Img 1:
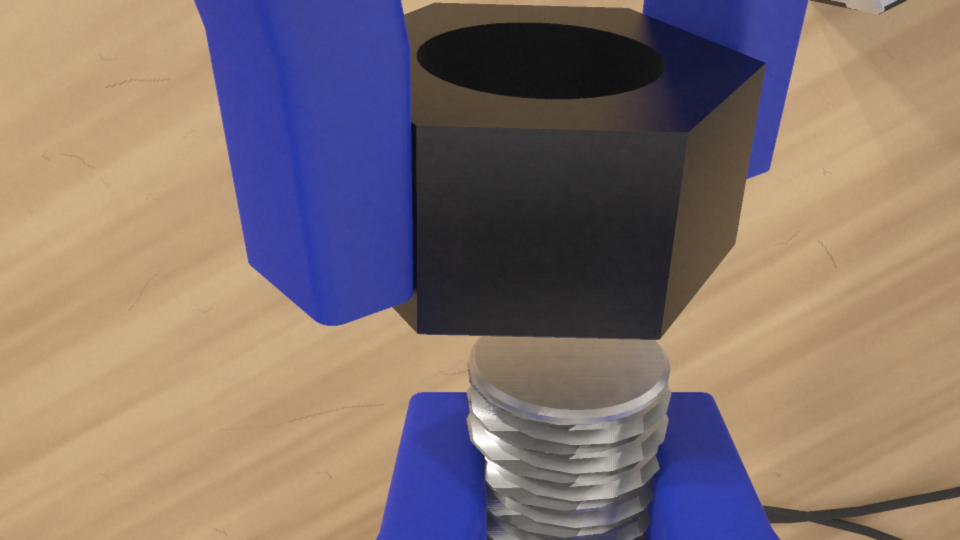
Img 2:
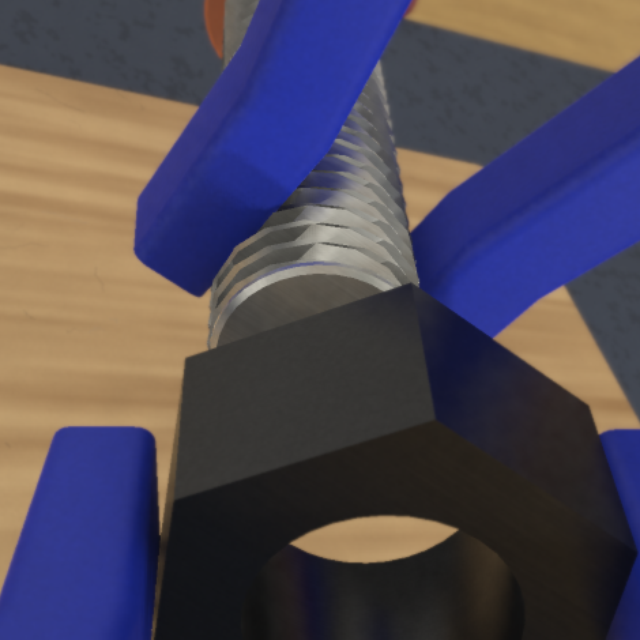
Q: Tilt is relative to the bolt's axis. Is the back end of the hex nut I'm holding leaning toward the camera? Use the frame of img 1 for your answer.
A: Yes.
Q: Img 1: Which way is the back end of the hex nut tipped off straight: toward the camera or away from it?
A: The back end is tipped toward the camera.
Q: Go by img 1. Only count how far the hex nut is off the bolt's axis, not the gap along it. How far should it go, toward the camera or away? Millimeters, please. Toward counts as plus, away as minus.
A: -1.1 mm
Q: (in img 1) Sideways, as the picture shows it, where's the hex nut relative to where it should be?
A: Too far left
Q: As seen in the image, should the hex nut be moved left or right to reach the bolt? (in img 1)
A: Right
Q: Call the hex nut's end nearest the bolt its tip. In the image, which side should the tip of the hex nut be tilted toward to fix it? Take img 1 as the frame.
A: Right
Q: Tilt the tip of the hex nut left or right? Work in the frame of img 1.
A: Right
